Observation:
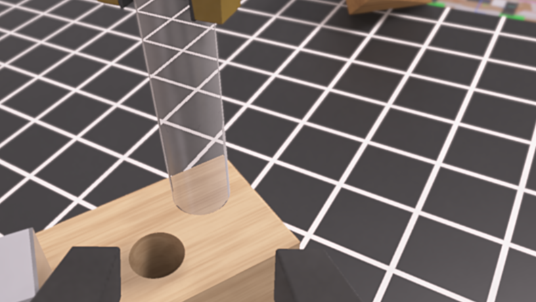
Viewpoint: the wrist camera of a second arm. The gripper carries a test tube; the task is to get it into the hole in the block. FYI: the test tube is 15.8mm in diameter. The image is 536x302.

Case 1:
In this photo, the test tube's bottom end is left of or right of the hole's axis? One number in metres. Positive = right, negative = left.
+0.0156
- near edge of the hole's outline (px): [159, 278]
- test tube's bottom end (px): [201, 195]

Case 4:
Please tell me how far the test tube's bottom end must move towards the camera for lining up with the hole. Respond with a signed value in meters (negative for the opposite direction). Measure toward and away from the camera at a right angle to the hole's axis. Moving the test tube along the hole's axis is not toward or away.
-0.0027

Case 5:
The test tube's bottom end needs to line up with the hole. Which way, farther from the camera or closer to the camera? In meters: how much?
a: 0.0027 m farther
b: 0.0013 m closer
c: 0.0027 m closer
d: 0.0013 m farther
a

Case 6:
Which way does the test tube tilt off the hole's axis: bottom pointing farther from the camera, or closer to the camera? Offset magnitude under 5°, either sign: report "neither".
neither
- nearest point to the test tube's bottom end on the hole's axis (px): [144, 198]
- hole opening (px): [156, 254]
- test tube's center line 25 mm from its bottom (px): [191, 124]
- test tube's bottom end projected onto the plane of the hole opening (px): [208, 252]
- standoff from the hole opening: 0.0250 m
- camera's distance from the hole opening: 16.1 cm
